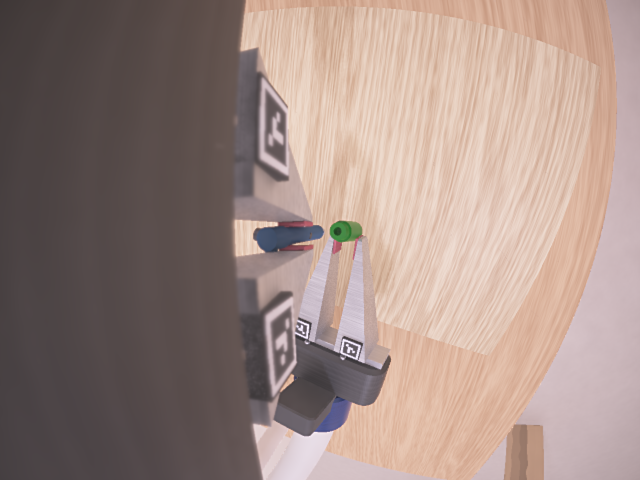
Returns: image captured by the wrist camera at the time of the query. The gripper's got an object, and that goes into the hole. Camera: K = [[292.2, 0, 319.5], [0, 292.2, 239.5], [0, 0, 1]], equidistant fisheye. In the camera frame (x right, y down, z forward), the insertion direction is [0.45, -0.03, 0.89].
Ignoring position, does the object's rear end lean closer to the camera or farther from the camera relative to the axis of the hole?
Closer
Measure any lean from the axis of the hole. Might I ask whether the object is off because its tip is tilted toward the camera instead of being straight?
No
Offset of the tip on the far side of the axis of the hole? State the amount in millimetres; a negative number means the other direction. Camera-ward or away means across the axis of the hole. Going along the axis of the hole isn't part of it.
-2.3
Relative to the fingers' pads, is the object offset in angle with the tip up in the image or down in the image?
Up
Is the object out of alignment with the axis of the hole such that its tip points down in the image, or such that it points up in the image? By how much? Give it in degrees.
Up, 3°
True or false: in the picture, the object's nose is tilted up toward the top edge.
True
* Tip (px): [321, 231]
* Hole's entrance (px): [337, 231]
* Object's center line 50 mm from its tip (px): [274, 238]
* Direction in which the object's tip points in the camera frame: [0.38, -0.08, 0.92]
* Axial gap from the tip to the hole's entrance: 29.2 mm
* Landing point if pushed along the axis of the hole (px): [340, 231]
